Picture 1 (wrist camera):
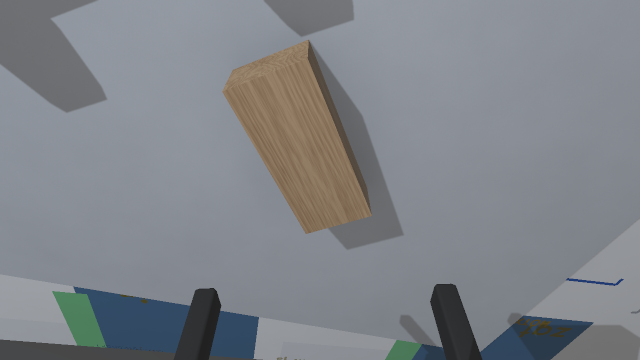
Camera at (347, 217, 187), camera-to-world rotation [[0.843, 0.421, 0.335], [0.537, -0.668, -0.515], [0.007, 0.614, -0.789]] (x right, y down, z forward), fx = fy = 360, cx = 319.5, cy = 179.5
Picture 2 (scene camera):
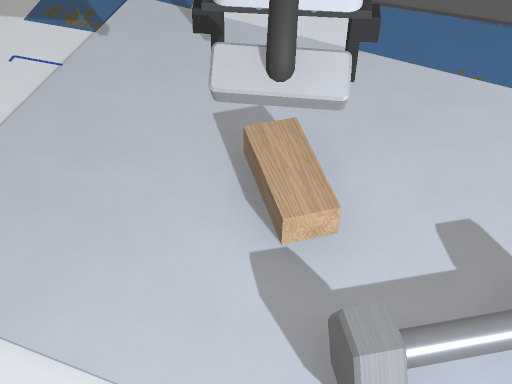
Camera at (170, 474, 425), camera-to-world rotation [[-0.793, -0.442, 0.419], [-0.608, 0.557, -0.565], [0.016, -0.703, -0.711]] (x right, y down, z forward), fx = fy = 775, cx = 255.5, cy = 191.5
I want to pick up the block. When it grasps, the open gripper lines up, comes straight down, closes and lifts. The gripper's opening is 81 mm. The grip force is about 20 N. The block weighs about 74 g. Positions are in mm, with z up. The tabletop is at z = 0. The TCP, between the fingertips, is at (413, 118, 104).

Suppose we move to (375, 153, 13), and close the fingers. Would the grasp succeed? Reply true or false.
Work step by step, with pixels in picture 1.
Open fingertips: (215, 77) and (378, 74)
Their height above the table: 13 mm
Way in: clear.
The fingers overlap it by 14 mm from their tips.
Width at the pads: 45 mm
Once gripped, the pads press on it about 5° from head-on.
Weight: about 74 g
Center of mass: (307, 147), 45 mm horizontally from the middle of where it's gripped
The pads can hold that.
Answer: true

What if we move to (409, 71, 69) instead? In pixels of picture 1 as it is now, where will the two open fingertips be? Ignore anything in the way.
(191, 279) and (345, 276)

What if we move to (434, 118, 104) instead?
(268, 311) and (469, 307)

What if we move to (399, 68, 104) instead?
(145, 342) and (328, 338)
